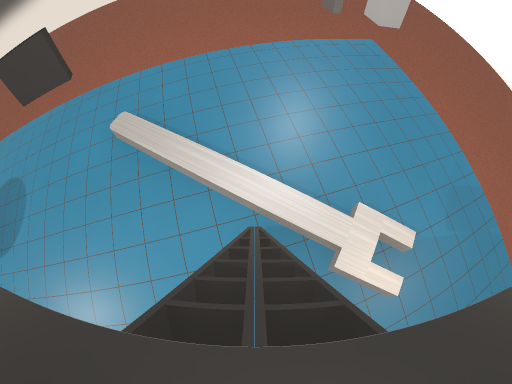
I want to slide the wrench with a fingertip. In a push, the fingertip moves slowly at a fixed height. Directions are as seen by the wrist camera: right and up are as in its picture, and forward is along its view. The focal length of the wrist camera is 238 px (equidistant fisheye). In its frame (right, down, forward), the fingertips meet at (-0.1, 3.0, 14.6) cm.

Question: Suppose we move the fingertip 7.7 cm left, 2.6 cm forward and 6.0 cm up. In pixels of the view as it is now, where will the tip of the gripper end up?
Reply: (155, 153)

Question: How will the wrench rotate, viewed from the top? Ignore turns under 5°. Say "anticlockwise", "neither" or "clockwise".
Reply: neither
